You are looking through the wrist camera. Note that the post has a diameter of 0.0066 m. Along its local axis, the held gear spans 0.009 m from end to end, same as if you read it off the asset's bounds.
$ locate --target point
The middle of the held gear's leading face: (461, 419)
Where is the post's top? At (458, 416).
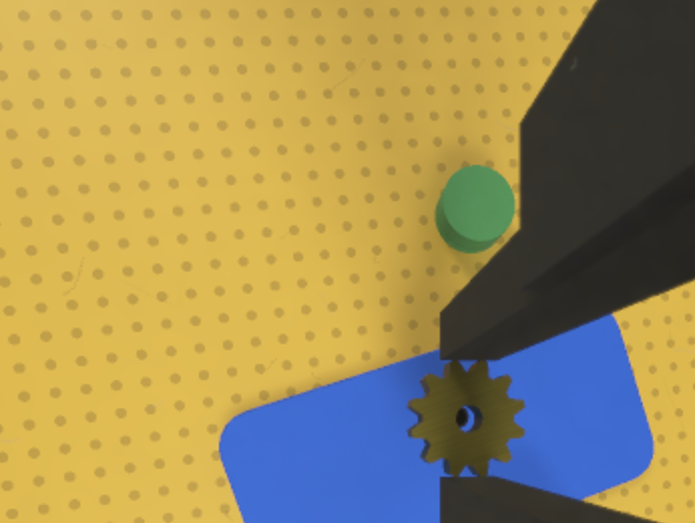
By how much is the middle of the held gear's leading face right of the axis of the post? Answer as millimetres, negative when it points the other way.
-0.6
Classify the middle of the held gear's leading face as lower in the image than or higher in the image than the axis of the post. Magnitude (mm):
0.8 mm lower
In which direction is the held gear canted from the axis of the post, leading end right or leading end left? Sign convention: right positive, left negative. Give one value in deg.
0
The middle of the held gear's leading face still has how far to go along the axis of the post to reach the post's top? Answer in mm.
Hard to tell from nearly end-on: probably 4 to 22 mm. A side view would help.
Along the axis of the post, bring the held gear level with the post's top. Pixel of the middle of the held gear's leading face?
(456, 419)
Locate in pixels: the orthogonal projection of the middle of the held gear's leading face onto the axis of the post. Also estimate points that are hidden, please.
(463, 416)
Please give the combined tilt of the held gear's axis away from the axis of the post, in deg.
0
